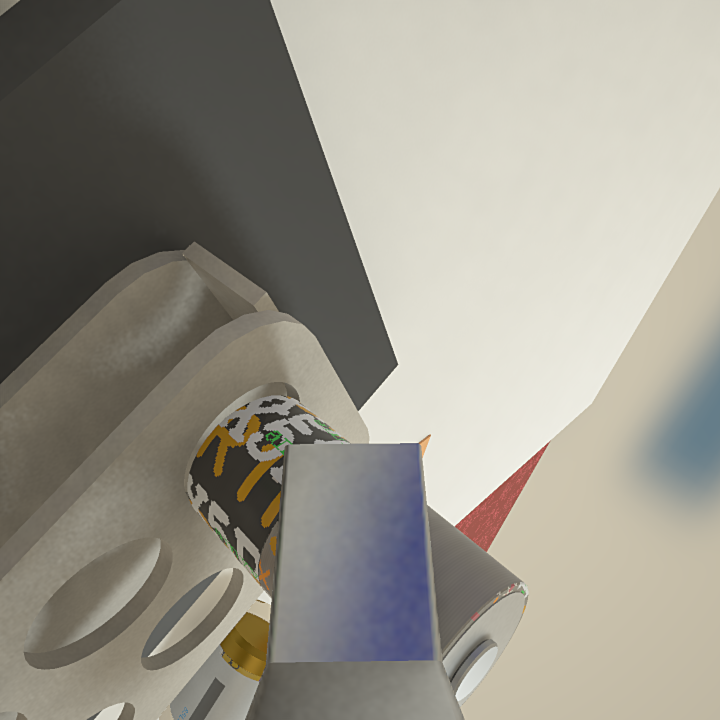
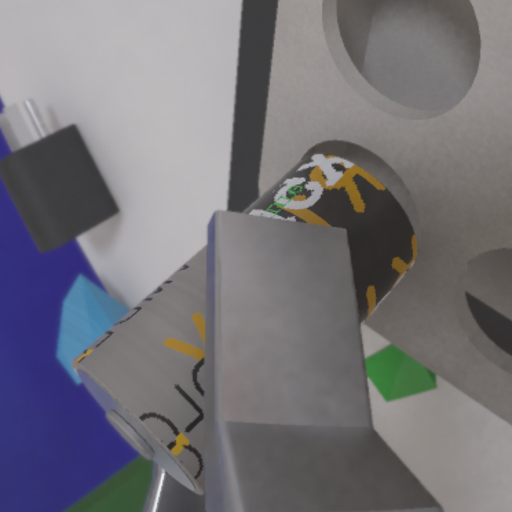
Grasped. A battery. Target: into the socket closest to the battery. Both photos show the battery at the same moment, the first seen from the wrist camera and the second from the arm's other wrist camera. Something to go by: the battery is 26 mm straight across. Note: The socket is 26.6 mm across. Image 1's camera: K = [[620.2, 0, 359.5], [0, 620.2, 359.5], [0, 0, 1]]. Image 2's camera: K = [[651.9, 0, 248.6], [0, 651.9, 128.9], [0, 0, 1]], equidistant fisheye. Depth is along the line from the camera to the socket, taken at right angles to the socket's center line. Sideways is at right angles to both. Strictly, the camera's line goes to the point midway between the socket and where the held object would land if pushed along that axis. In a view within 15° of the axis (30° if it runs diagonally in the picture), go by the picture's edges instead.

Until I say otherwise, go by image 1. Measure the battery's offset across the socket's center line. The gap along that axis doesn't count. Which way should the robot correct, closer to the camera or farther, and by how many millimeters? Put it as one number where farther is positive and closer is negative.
-1 mm
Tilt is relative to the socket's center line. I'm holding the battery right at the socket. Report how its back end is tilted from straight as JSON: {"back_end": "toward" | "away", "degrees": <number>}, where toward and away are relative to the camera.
{"back_end": "toward", "degrees": 10}
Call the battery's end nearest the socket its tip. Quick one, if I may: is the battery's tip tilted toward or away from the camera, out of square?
Away
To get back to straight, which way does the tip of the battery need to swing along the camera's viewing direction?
Toward the camera
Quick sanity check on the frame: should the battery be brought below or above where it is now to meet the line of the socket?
Above
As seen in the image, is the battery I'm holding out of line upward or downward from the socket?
downward
